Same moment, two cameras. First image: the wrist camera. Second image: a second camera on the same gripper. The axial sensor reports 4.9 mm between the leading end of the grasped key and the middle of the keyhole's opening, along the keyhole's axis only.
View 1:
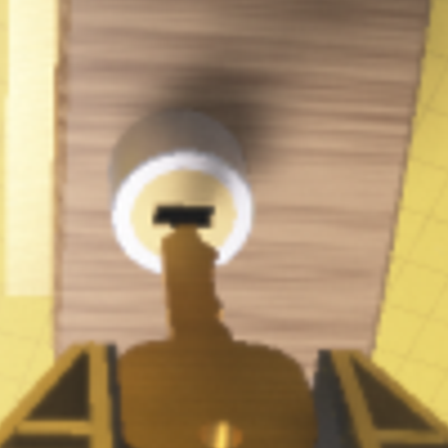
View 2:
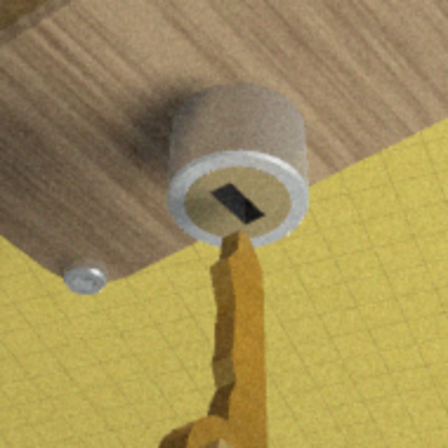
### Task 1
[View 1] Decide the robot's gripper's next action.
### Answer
It's lined up and straight, so slide it straight in.
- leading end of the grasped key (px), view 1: (186, 235)
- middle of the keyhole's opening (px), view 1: (183, 216)
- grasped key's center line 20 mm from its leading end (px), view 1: (201, 335)
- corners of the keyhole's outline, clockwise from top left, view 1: (154, 203), (214, 205), (212, 228), (152, 226)
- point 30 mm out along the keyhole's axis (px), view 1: (206, 364)
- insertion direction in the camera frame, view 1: [0.07, -0.61, 0.79]
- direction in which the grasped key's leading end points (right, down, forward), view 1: [0.07, -0.62, 0.78]
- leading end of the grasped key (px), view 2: (236, 238)
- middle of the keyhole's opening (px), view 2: (237, 203)
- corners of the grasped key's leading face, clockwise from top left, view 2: (221, 238), (239, 229), (250, 238), (232, 247)
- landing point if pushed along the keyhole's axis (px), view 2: (236, 204)
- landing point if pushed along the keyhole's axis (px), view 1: (183, 214)
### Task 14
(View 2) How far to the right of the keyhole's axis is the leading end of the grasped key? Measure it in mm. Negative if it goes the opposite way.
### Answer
-0.2
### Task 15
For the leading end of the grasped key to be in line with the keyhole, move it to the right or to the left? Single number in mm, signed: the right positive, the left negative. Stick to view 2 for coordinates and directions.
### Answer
+0.2
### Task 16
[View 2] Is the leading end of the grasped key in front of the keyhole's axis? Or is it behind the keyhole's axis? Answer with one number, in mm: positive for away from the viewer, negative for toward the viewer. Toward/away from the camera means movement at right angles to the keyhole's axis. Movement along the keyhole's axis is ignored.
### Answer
+0.1
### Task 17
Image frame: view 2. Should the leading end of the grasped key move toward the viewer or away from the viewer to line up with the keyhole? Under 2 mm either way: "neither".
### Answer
neither
